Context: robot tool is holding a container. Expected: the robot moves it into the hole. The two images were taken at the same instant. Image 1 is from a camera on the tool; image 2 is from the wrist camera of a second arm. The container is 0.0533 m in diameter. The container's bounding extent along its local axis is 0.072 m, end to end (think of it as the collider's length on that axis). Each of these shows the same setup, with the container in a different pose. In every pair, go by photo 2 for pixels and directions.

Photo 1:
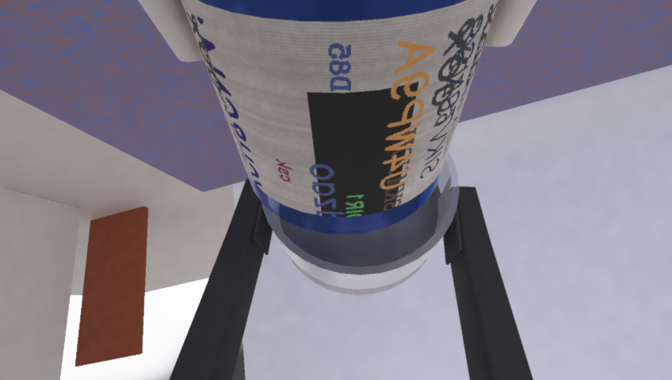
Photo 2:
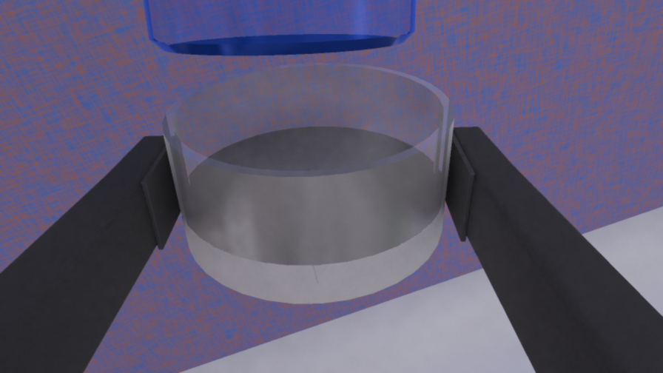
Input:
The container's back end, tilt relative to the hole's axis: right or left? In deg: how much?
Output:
Right, 1 degree

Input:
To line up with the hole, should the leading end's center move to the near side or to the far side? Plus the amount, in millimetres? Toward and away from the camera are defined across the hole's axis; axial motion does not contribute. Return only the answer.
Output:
Far side, 2.9 mm

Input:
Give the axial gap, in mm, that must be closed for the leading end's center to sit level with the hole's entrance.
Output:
15.4 mm

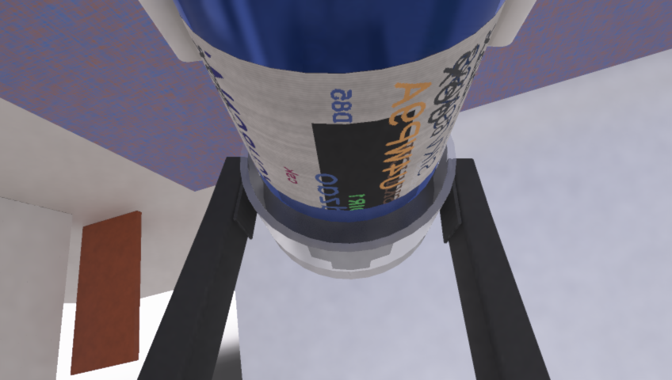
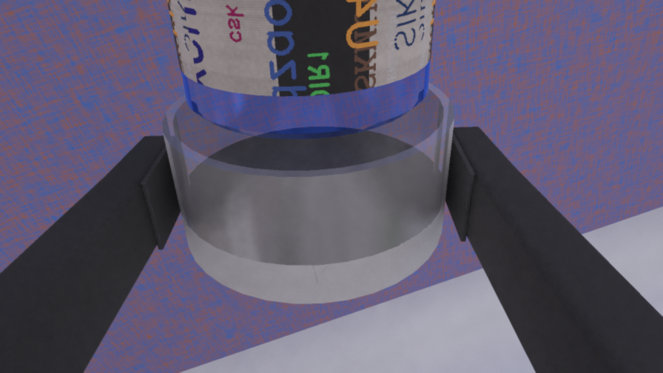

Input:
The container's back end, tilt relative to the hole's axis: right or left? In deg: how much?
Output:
0 degrees

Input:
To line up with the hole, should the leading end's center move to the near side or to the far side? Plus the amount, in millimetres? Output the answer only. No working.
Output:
0.0 mm

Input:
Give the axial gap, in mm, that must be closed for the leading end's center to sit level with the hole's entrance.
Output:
3.4 mm

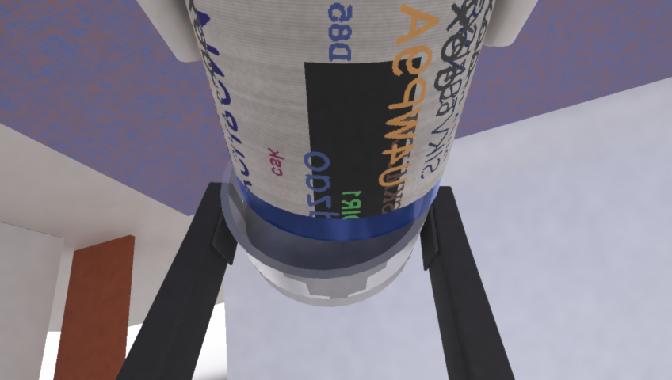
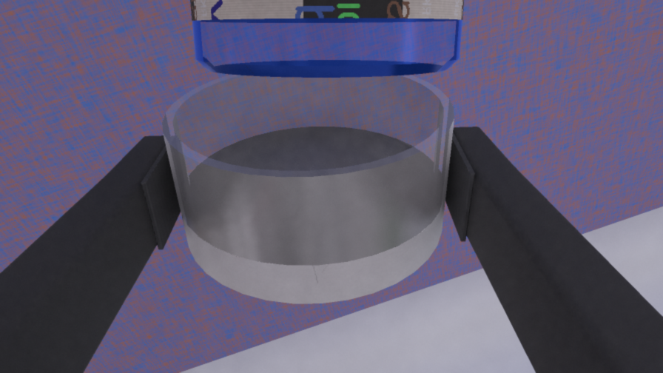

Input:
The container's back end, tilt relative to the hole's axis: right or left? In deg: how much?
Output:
Right, 2 degrees

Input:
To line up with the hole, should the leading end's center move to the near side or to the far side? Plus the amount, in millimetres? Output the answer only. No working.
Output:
Far side, 5.3 mm

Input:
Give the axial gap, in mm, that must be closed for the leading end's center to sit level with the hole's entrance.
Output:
10.6 mm

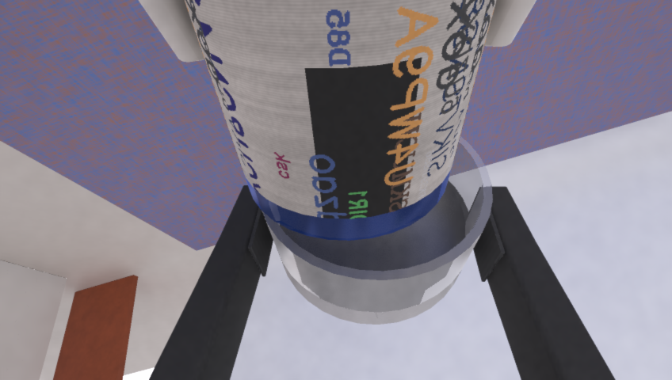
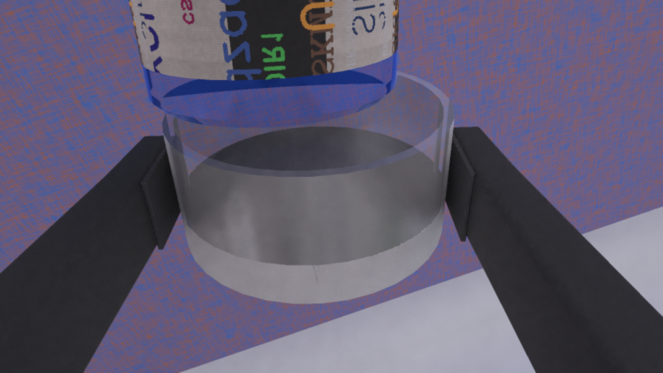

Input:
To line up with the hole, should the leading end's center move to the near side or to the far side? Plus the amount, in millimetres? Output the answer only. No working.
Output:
Far side, 0.9 mm

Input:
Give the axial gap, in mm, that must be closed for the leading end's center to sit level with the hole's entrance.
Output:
4.4 mm

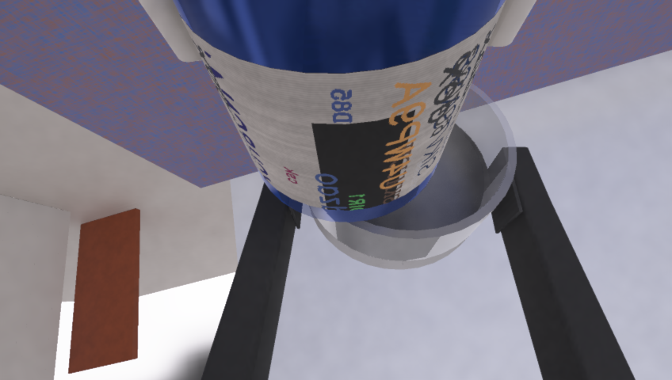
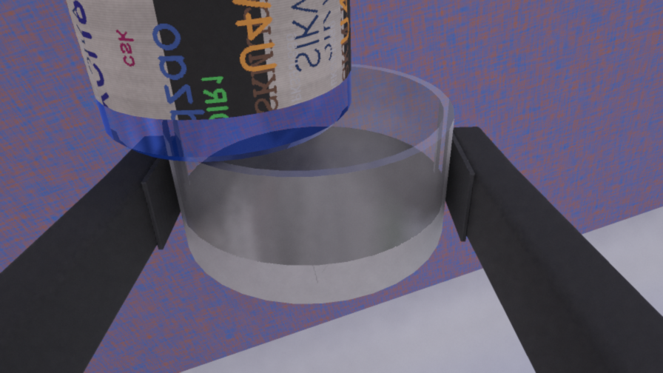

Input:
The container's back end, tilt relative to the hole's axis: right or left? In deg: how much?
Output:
Left, 1 degree

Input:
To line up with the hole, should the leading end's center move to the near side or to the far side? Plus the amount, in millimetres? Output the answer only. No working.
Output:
Far side, 0.7 mm

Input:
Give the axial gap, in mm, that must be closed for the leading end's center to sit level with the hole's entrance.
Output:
0.8 mm

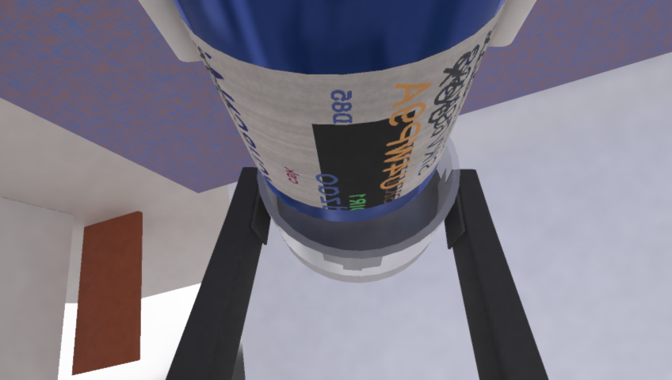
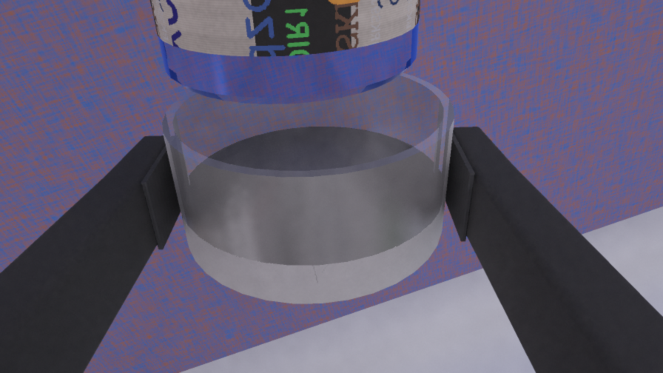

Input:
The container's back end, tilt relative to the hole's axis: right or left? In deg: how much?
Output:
0 degrees

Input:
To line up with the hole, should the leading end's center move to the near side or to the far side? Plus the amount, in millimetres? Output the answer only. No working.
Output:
Far side, 0.1 mm

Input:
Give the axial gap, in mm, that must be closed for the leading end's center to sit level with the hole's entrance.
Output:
10.6 mm
